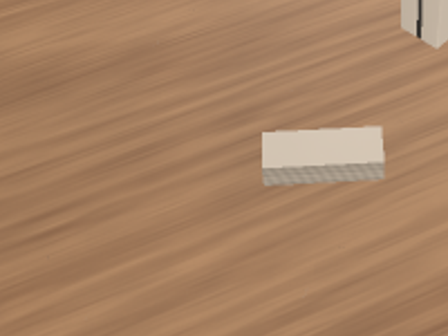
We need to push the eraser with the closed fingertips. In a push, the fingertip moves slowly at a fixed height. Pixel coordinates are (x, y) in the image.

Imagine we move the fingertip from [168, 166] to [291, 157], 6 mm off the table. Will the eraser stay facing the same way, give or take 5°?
Yes
